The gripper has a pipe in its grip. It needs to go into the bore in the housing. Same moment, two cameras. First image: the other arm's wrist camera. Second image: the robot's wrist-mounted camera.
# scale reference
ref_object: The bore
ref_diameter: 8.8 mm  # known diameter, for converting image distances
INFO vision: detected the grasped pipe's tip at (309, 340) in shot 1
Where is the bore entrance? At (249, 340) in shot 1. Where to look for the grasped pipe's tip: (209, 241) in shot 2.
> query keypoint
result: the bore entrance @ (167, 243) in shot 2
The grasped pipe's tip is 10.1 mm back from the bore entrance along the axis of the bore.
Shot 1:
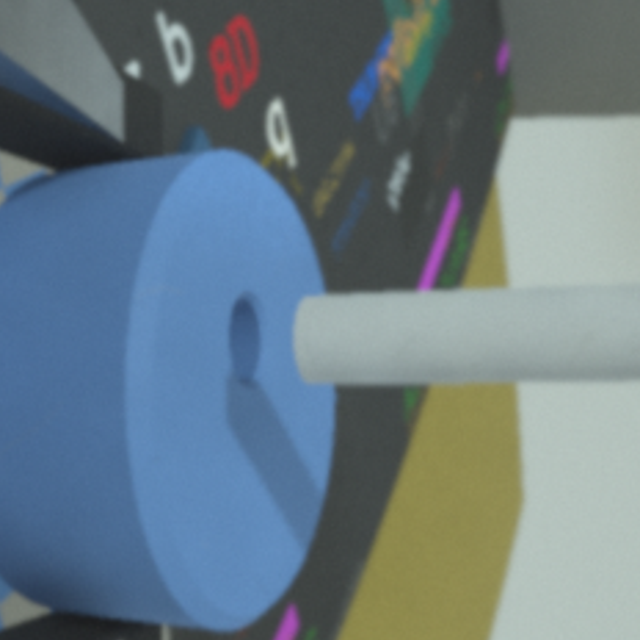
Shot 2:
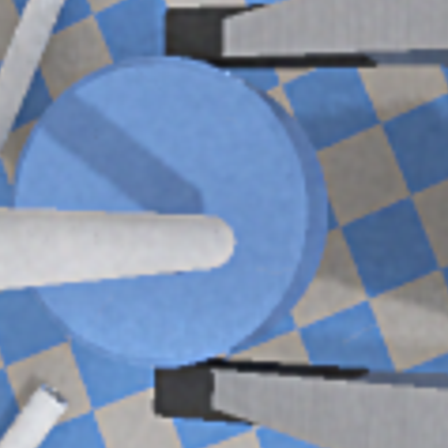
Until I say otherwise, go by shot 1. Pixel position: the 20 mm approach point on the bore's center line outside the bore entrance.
(440, 335)
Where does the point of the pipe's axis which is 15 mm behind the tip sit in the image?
(472, 336)
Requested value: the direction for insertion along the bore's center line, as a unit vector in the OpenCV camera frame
[-0.84, 0.01, 0.54]
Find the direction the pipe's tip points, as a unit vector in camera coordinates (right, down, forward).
[-0.84, 0.01, 0.54]
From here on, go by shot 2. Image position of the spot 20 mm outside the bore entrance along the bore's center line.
(129, 245)
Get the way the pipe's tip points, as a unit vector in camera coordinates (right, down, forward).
[0.47, 0.02, 0.88]
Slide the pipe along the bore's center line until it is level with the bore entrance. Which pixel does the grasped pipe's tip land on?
(224, 241)
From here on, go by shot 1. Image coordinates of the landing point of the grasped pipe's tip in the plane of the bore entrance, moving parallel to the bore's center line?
(209, 343)
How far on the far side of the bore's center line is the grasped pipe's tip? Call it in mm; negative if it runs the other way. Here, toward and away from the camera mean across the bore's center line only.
-9.5
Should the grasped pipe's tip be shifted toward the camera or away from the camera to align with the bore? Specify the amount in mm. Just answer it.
Away, 9.5 mm
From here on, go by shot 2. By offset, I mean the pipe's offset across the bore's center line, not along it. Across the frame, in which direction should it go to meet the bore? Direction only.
left
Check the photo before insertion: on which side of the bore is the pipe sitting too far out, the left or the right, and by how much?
The right, 9.5 mm
